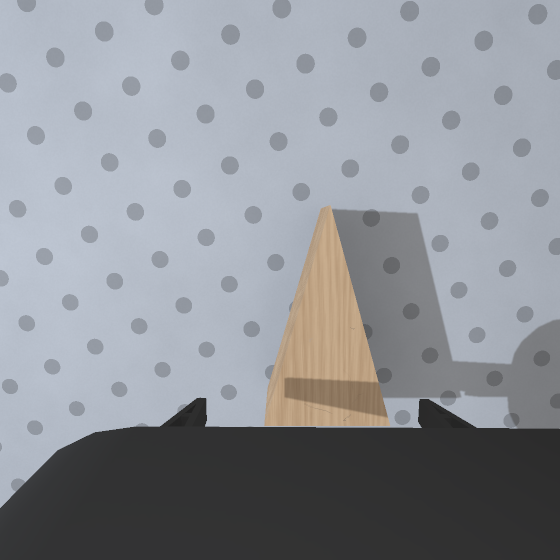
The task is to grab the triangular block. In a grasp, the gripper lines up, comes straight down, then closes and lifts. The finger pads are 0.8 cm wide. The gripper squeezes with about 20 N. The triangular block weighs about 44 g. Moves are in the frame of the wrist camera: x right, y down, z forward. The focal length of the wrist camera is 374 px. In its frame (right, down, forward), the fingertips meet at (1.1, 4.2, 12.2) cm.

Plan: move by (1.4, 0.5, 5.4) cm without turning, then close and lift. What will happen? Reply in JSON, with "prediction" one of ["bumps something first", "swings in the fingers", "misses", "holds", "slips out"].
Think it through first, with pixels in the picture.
Open fingertips: (258, 379) and (405, 380)
Their height above the table: 0.4 cm
Way in: clear.
The fingers overlap it by 3.0 cm from their tips.
Width at the pads: 4.8 cm
Once gripped, the pads press on it about 5° from head-on.
Weight: about 44 g
Center of mass: (323, 342), 2.3 cm horizontally from the middle of where it's gripped
The pads can hold that.
Answer: {"prediction": "holds"}

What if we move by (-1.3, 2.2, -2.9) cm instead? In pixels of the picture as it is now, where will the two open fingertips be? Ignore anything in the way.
(129, 537) and (408, 539)

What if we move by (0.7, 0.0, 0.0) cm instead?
(229, 409) and (441, 410)

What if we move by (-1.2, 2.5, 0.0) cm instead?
(168, 486) and (380, 487)

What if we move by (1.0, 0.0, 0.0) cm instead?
(235, 409) and (447, 410)

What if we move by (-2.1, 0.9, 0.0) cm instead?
(140, 436) and (352, 437)
